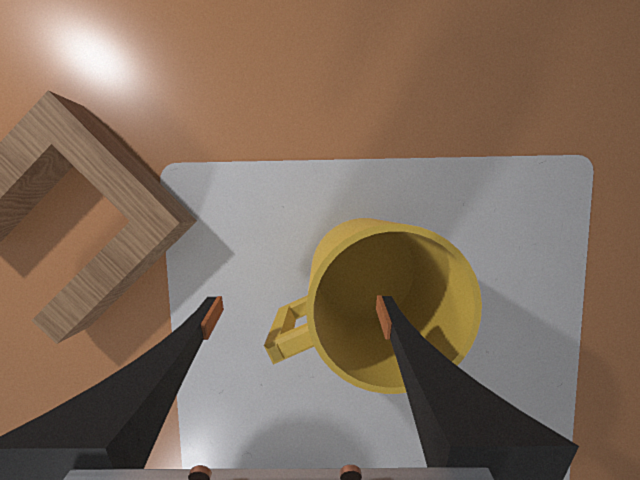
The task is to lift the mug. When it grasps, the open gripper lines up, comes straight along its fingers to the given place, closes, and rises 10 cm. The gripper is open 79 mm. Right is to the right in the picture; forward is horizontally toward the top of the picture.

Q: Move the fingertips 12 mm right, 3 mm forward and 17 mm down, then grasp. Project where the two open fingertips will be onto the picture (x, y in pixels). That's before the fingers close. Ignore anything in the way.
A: [253, 287] and [391, 287]

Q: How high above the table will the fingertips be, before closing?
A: 66 mm

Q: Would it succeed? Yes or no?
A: Yes

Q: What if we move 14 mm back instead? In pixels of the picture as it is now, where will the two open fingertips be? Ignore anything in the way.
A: [224, 329] and [375, 329]

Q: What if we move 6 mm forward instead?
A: [222, 291] and [376, 290]
